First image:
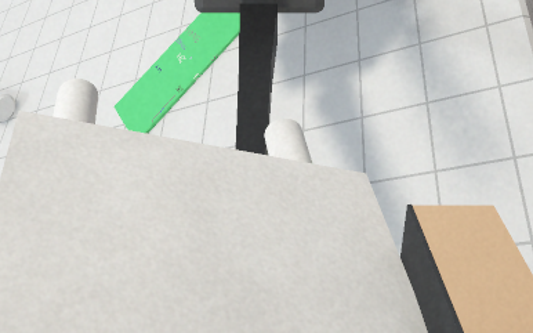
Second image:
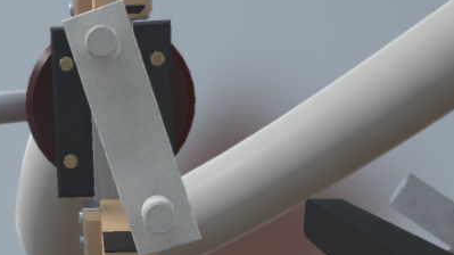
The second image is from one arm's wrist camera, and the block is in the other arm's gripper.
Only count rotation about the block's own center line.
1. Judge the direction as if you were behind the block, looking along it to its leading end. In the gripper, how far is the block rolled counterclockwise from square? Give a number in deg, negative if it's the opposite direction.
-16
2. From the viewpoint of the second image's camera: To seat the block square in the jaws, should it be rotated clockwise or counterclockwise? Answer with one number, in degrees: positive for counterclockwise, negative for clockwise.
-16
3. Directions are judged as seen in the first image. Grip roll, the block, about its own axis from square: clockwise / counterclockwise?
clockwise
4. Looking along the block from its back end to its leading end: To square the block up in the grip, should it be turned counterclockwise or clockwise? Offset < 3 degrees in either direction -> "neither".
counterclockwise
